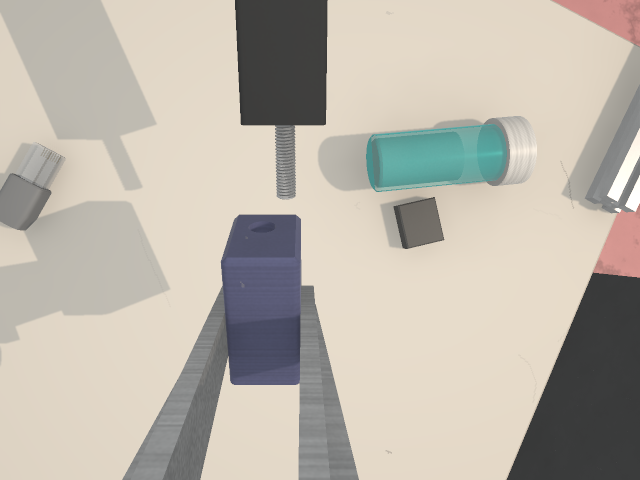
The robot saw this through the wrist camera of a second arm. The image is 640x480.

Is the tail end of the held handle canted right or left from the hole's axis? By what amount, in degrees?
0°
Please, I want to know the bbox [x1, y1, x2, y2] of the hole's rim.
[248, 221, 276, 232]
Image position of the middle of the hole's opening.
(262, 226)
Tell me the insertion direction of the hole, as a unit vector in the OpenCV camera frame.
[0.00, 0.91, 0.42]
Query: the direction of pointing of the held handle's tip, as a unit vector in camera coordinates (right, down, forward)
[0.00, 0.91, 0.42]
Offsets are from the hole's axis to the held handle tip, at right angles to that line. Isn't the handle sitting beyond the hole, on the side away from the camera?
Yes
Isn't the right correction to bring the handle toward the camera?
Yes
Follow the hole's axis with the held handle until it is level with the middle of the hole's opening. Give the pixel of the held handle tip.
(286, 204)
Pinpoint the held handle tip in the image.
(286, 196)
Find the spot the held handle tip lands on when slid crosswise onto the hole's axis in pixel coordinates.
(262, 218)
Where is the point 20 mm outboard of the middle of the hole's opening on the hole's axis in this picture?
(259, 155)
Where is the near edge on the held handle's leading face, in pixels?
(286, 199)
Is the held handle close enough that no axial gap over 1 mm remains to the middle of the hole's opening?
No
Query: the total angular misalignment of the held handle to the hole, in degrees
0
